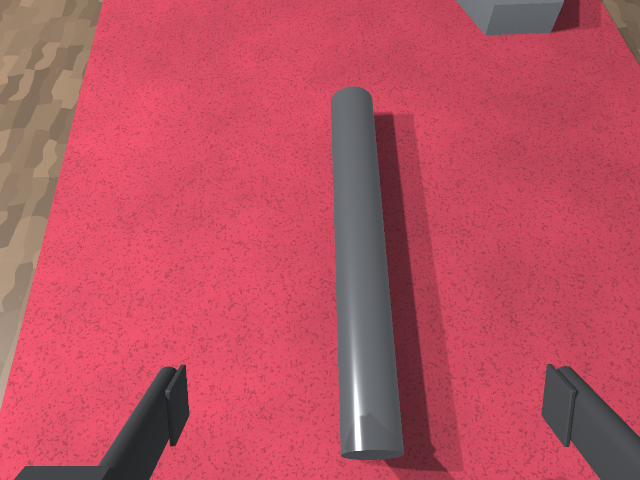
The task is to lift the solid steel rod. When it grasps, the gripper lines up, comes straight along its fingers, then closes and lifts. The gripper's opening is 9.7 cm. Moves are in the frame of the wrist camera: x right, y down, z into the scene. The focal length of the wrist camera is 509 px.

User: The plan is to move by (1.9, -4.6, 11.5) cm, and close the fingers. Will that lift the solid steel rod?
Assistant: Yes

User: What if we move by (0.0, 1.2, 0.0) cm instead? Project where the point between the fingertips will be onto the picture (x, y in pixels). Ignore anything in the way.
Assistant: (365, 434)

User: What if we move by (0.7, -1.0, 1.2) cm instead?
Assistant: (385, 342)

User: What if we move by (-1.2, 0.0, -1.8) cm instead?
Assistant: (319, 411)

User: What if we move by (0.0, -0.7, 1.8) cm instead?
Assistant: (360, 349)
